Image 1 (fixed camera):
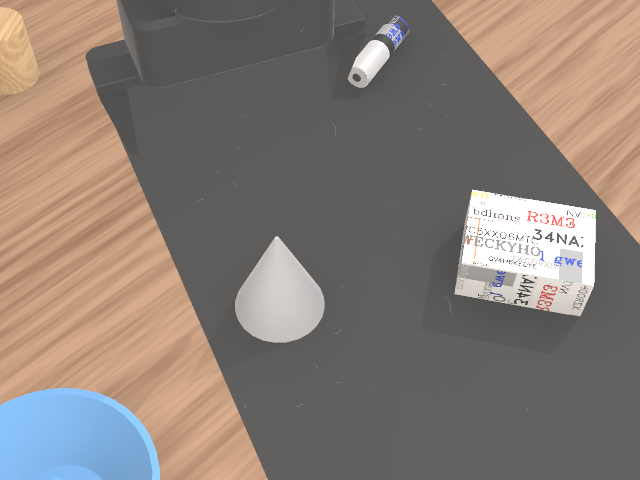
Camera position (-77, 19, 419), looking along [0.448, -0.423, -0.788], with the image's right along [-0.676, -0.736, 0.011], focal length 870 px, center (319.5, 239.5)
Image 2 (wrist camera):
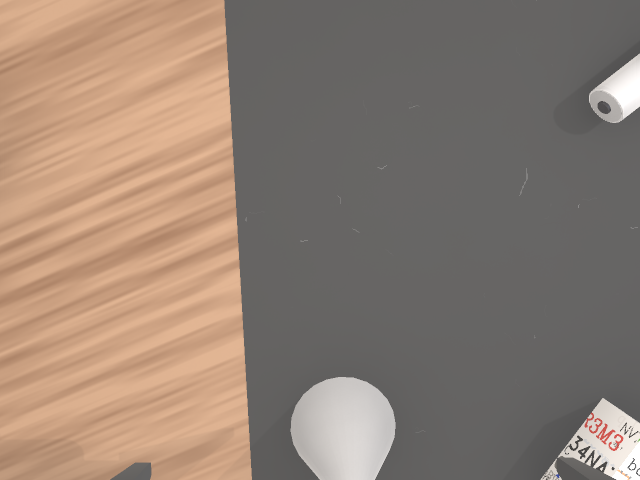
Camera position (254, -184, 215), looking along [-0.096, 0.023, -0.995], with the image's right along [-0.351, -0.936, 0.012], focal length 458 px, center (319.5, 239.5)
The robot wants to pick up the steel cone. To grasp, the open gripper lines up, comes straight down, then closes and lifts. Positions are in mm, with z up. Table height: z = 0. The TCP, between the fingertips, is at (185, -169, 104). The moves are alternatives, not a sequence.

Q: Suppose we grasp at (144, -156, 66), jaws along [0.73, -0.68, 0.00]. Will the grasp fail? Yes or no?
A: Yes

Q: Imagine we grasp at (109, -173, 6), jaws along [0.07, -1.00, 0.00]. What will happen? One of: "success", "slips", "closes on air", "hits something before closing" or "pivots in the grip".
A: closes on air

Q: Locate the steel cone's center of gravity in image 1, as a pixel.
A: (279, 288)
